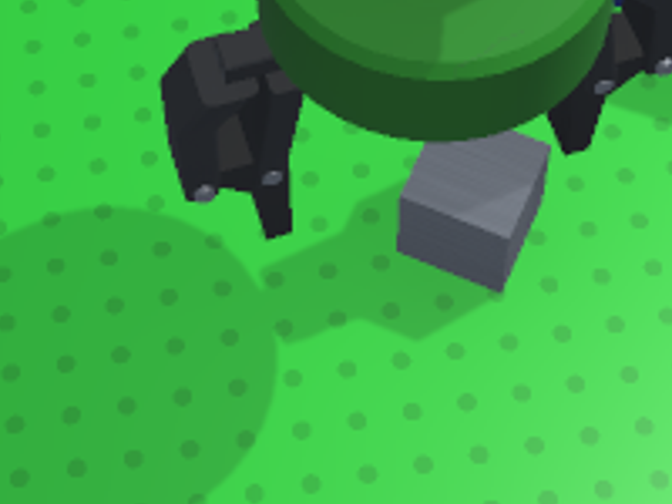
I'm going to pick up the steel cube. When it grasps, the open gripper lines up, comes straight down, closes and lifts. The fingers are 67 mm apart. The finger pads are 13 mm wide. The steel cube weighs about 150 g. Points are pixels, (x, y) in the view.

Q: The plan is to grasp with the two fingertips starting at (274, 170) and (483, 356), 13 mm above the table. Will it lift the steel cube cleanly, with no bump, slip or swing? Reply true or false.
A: false
